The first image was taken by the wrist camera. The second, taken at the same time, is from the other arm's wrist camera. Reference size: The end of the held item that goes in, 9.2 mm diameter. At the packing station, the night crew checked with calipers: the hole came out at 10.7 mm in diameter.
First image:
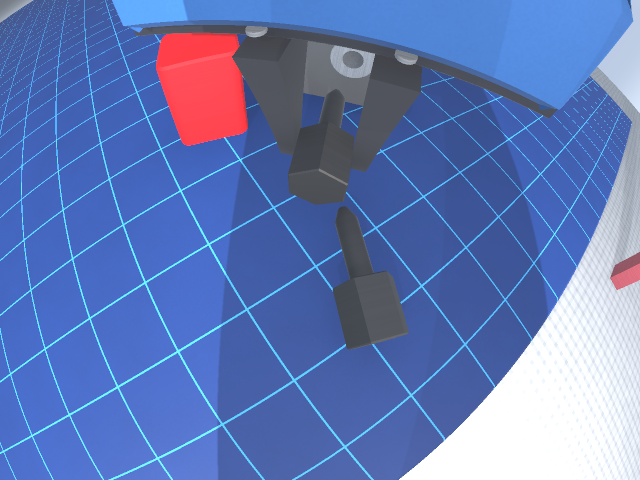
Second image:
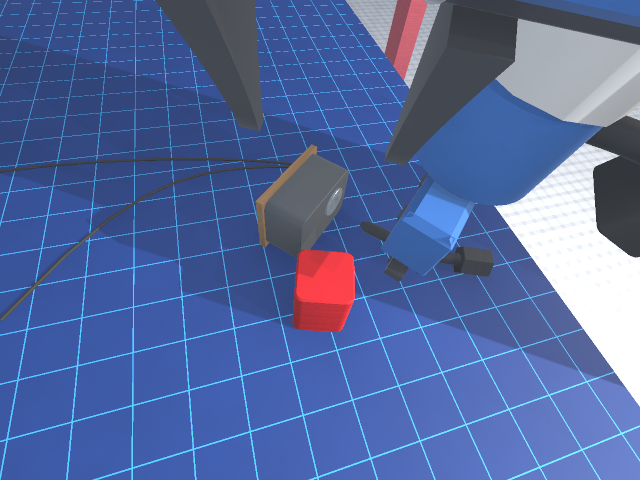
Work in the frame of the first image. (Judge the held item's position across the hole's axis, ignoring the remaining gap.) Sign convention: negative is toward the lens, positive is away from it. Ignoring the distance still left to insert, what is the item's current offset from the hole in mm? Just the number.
4.6
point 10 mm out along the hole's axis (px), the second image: (346, 208)
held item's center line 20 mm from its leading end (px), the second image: (385, 235)
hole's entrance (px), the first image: (353, 59)

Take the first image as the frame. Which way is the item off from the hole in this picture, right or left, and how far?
Left, 3.1 mm

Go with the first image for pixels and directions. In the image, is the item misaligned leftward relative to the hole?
Yes
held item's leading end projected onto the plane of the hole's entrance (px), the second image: (332, 208)
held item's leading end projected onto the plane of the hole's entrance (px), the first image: (345, 65)
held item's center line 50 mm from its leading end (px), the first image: (318, 181)
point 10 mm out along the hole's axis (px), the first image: (350, 69)
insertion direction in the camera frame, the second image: [-0.85, -0.47, 0.24]

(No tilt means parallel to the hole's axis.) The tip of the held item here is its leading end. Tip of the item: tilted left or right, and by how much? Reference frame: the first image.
Left by 3°

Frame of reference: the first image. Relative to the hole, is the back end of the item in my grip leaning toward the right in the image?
Yes
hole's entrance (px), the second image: (335, 202)

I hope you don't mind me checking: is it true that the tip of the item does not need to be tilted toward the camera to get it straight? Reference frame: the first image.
Yes

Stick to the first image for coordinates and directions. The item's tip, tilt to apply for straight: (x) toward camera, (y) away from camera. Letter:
y
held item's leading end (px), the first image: (336, 92)
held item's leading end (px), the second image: (361, 223)

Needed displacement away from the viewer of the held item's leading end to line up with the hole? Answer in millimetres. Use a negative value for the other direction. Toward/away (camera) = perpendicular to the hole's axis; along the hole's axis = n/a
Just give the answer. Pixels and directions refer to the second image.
-1.3

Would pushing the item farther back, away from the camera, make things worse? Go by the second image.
Yes
